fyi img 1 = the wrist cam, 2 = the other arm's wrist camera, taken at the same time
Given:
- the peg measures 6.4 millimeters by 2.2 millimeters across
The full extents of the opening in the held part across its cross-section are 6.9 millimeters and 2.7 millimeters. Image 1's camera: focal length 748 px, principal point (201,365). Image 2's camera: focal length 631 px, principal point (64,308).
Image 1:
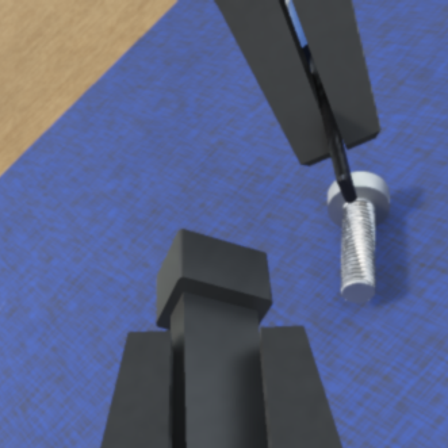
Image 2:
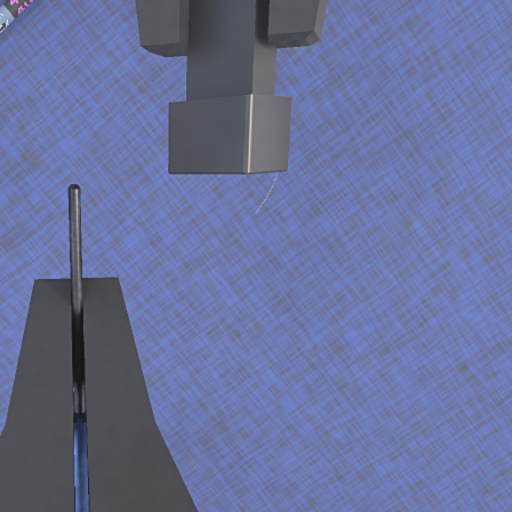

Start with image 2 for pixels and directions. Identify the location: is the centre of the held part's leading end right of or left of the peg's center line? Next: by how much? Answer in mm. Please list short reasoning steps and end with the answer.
Leading end at (226,172), peg at (74,184)
Gap along the axis ≈ 1.2 mm
Pushed straight on, it lands at (226,179)
Its miss has a component of 152.4 px right
Scale that way ≈ 5.67 px/mm
Offset = 152.4 / 5.67 = 26.9 mm
Answer: 26.9 mm right
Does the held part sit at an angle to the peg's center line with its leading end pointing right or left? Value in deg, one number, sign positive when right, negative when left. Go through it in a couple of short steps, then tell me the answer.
Leading end at (226,172)
20 mm back along its center line: (230,53)
If it were straight, that would be at (231,53)
The difference has a component of 0.4 px left
At about 5.99 px/mm, that's 0.4 / 5.99 = 0.1 mm
Its tail end leans asin(0.1 / 20) = 0° that way
Answer: 0
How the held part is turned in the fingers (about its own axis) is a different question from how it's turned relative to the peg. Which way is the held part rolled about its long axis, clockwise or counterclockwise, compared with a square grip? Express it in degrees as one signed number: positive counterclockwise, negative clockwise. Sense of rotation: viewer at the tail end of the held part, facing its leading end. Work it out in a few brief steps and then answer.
Across its leading end, its midline runs from (188,172) to (269,172)
Square in the fingers, that would run from (179,173) to (276,171)
So it's rolled about 24° clockwise
Answer: -24
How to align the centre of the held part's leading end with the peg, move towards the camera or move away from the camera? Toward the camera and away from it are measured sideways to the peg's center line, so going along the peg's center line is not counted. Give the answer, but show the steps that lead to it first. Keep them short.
Image 2: leading end at (226,172), peg at (74,184)
Image 1: leading end at (211,265), peg at (347,191)
Let g be the gap along the axis, d the offset away from image 2's camera, and s the offset to the right in image 2
s ≈ 26.9 mm
In image 2 it looks 1.4 mm out along the axis: 1.0 g + 0.06 d - 0.01 s = 1.4
In image 1 it looks 6.1 mm out along the axis: 0.62 g + 0.79 d + 0.02 s = 6.1
Solving: g = 1.3 mm, d = 6.0 mm
Answer: Towards
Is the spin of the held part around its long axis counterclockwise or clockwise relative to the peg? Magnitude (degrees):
41° counterclockwise
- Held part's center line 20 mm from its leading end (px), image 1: (215,346)
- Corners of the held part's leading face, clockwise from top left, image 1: (179,226), (268,252), (239,299), (155,277)
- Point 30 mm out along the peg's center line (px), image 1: (377,318)
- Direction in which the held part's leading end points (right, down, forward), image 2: [0.03, 0.97, 0.24]
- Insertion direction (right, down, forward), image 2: [0.03, 0.97, 0.25]
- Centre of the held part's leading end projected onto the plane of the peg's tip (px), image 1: (210,260)
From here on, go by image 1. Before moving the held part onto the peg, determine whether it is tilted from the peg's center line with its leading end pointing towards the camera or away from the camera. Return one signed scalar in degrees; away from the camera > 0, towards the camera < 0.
-1
